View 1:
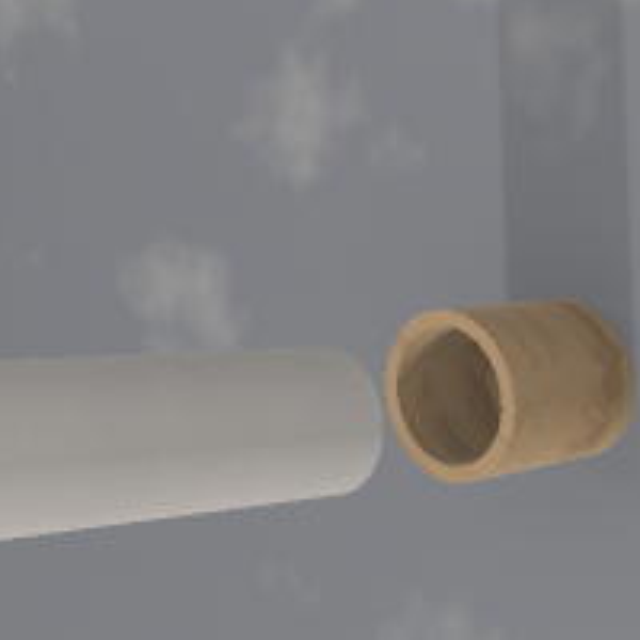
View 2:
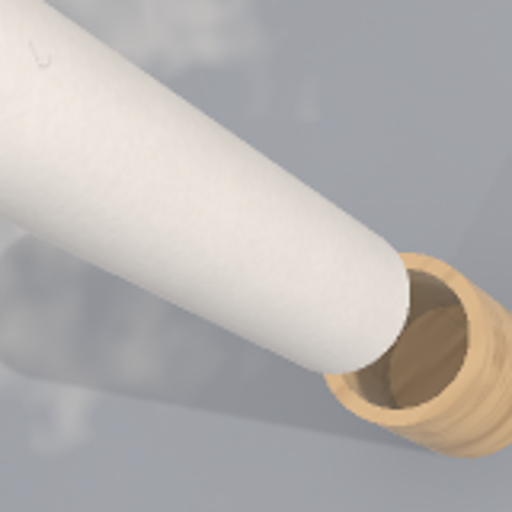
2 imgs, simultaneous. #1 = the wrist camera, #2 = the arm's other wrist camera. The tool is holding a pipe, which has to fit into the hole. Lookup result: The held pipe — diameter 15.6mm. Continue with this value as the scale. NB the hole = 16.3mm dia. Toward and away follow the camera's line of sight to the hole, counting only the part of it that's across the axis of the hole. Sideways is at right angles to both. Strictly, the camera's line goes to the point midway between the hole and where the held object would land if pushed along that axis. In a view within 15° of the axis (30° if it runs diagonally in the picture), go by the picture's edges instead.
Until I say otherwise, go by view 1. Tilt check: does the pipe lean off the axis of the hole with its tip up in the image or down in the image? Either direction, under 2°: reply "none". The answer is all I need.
down
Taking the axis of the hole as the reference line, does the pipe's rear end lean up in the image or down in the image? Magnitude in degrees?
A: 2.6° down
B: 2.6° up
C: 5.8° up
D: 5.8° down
B
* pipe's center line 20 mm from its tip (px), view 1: (206, 430)
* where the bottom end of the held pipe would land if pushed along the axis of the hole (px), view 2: (406, 341)
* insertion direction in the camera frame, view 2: [0.23, 0.16, 0.96]
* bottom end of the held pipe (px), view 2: (339, 300)
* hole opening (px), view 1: (447, 394)
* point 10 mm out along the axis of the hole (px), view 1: (395, 403)
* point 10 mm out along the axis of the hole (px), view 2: (370, 320)
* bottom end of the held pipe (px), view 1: (330, 419)
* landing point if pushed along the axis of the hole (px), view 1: (446, 401)
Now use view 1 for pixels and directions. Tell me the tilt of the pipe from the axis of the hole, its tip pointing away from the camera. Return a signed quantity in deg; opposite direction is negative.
1.3
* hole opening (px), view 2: (400, 338)
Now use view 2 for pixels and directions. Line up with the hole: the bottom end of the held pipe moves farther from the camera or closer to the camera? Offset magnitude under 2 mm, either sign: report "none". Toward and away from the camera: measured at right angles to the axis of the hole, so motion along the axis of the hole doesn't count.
none
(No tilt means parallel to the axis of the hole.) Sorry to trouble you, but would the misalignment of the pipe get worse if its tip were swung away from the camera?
No
